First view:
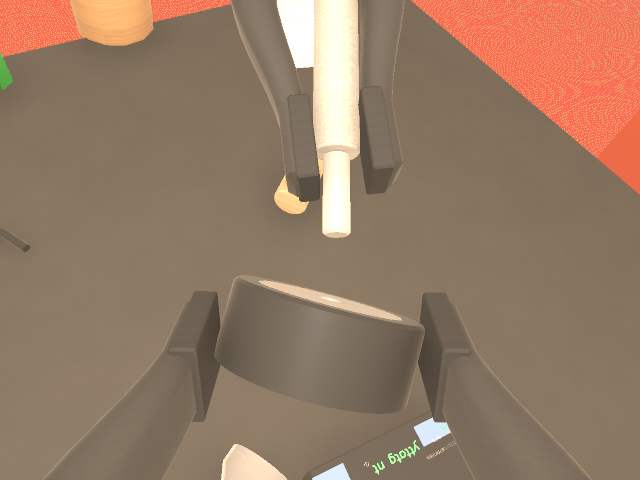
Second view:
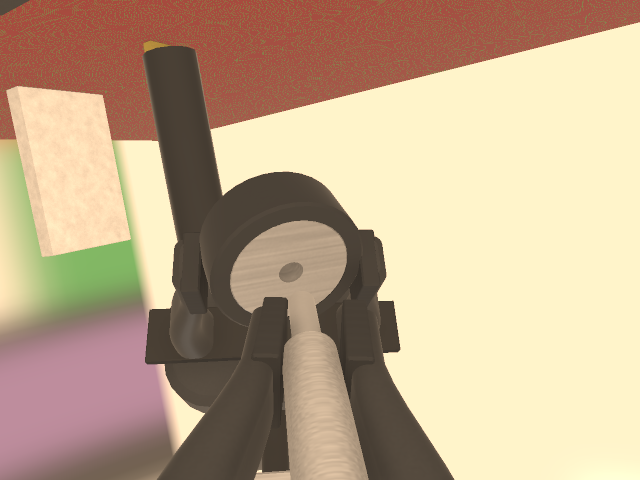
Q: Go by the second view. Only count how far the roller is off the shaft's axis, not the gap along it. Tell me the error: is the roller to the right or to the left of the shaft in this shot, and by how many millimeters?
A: To the left, 1.5 millimeters
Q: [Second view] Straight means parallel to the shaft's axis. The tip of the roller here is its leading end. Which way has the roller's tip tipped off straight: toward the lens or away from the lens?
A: Away from the lens, by 13.5°.
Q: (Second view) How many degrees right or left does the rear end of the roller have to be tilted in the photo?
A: 12.8° right.
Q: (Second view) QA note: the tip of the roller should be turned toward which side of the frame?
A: Left
